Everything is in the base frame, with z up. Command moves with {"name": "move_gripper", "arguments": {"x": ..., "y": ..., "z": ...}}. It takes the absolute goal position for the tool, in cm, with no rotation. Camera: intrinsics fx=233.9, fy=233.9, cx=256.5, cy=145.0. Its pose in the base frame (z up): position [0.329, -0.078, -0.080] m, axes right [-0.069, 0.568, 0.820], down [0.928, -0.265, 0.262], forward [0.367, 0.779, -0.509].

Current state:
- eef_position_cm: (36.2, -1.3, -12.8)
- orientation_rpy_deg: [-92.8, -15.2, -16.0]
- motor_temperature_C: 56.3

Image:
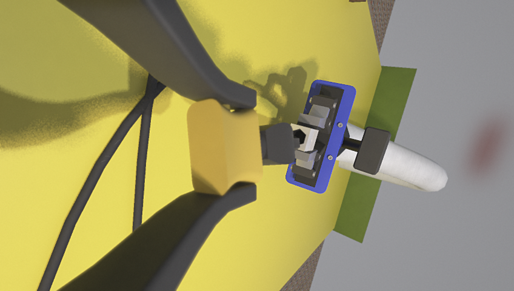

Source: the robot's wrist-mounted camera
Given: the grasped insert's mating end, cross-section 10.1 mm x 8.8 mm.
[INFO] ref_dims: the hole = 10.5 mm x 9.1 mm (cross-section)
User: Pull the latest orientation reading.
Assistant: [-92.8, -15.2, -16.0]
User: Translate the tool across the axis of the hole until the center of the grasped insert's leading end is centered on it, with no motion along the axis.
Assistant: {"name": "move_gripper", "arguments": {"x": 35.8, "y": -1.2, "z": -12.8}}
